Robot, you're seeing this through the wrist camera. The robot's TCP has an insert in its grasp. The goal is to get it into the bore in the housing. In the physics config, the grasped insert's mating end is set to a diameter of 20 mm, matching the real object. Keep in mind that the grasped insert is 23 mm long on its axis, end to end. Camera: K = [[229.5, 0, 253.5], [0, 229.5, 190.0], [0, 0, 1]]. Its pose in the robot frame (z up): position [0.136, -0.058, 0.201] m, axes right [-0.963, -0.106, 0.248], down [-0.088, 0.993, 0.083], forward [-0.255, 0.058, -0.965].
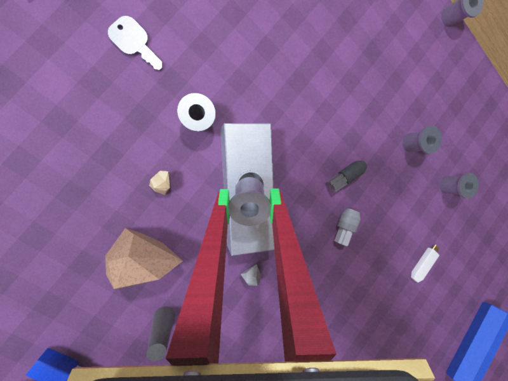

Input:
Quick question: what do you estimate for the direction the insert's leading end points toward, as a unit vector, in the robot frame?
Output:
[-0.14, -0.50, -0.85]
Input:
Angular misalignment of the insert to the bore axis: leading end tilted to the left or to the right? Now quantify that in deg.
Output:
Right, 11°
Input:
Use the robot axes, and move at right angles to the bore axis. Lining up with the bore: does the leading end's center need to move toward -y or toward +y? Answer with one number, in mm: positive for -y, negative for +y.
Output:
2.0
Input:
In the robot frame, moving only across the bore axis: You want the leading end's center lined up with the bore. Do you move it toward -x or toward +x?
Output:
-x
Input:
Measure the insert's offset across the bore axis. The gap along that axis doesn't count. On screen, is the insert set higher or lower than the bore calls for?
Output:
lower
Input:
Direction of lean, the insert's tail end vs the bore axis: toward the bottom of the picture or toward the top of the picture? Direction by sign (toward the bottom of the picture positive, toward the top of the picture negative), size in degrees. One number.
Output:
29
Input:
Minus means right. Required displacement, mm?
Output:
-4.6 mm
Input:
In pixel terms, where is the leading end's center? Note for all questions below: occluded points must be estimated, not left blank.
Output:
(249, 189)
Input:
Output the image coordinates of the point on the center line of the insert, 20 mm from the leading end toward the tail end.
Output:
(249, 206)
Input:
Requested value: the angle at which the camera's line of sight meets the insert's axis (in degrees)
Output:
34°
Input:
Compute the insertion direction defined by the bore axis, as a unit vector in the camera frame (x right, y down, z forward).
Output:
[-0.25, -0.08, 0.97]
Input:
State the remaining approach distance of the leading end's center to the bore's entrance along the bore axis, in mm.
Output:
Unclear when looking along the axis: about 4 to 23 mm. A side view would settle it.
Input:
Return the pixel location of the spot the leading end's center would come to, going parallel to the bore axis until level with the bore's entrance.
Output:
(245, 187)
